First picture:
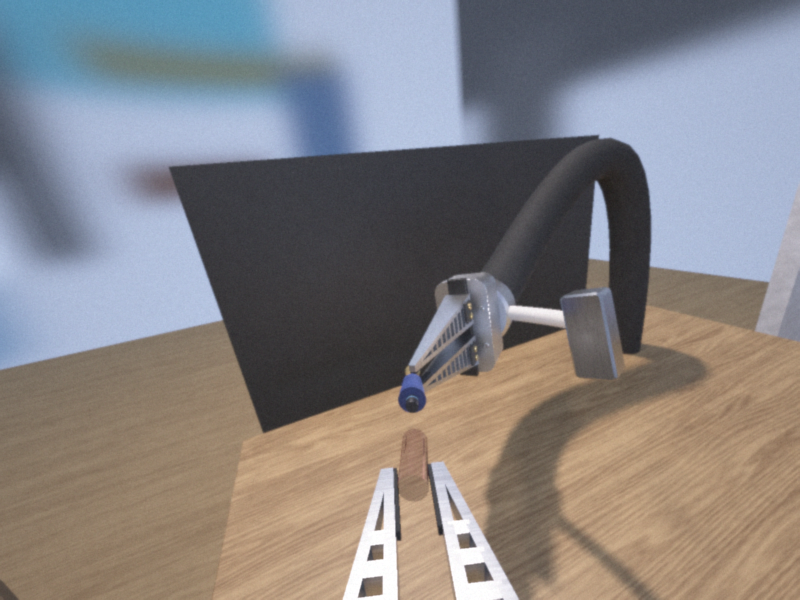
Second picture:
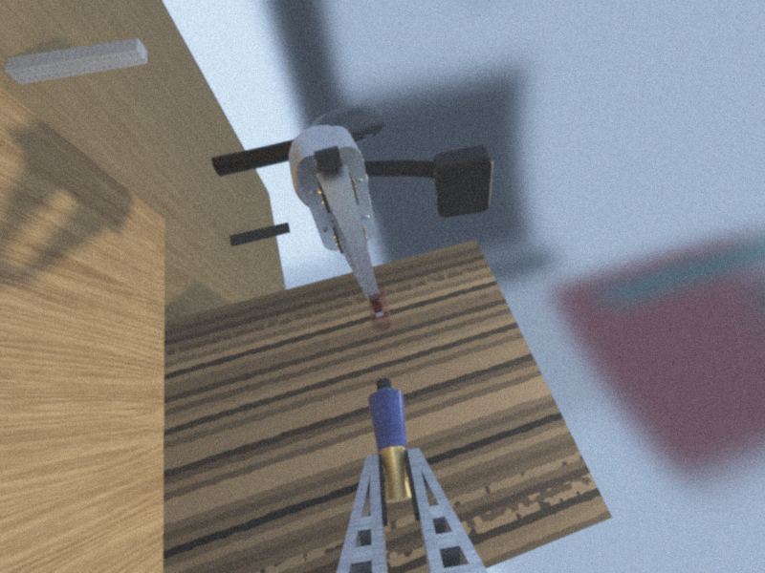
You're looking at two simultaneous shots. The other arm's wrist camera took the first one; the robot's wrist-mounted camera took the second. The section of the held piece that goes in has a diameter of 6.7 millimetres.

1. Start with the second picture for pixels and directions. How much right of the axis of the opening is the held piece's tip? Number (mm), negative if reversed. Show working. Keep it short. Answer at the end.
Tip at [383, 381], opening at [381, 326]
Gap along the axis ≈ 29.2 mm
Pushed straight in, it lands at [377, 330]
Its miss has a component of 5.4 px left
Scale that way ≈ 1.9 px/mm
Offset = 5.4 / 1.9 = 2.8 mm
So: -2.8
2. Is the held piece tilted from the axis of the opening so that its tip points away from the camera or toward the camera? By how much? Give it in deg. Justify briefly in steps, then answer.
If it were straight, the held piece would be seen about 63° from end-on
It's seen about 65° from end-on
Its rear end leans 65 - 63 = 2° away from the camera, so its tip points toward the camera
So: Toward, 2°
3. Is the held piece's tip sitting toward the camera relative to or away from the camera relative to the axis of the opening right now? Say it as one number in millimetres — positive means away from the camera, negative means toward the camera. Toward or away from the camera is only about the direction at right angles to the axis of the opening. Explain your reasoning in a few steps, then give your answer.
The second picture: tip at [383, 381], opening at [381, 326]
The first picture: tip at [412, 407], opening at [414, 439]
Let g be the gap along the axis, d the offset away from the second picture's camera, and s the offset to the right in the second picture
s ≈ -2.8 mm
In the second picture it looks 24.7 mm out along the axis: 0.79 g + 0.62 d + 0.01 s = 24.7
In the first picture it looks -2.2 mm across the axis (right is positive): -0.98 d - 0.19 s = -2.2
Solving: g = 29.1 mm, d = 2.8 mm
So: 2.8
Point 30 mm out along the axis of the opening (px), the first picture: [416, 400]
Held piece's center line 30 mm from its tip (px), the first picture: [412, 380]
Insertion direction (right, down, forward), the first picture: [-0.08, 0.19, -0.98]
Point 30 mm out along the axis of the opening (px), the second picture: [389, 379]
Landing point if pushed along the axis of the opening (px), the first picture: [409, 446]
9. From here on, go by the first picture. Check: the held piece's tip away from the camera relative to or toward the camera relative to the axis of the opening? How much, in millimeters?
Away, 3.3 mm
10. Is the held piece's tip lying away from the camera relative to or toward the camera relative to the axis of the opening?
Away
